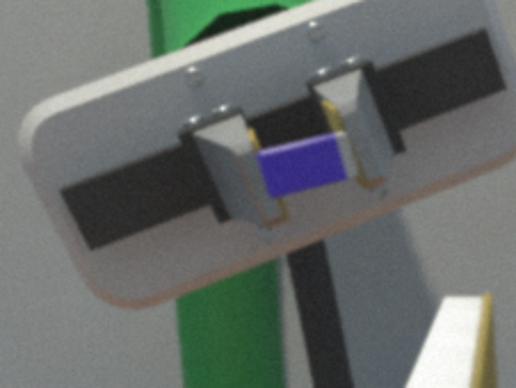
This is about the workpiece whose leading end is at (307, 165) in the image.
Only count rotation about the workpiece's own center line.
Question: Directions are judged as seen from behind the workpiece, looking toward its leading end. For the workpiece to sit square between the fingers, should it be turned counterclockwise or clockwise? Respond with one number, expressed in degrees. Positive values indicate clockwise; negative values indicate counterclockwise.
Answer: 7
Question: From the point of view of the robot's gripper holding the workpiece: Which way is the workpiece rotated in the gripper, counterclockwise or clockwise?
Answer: counterclockwise
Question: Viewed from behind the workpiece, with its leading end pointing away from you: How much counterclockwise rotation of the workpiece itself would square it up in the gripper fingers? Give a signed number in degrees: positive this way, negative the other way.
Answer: -7
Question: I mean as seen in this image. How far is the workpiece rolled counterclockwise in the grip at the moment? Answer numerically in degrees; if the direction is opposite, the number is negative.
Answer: -7
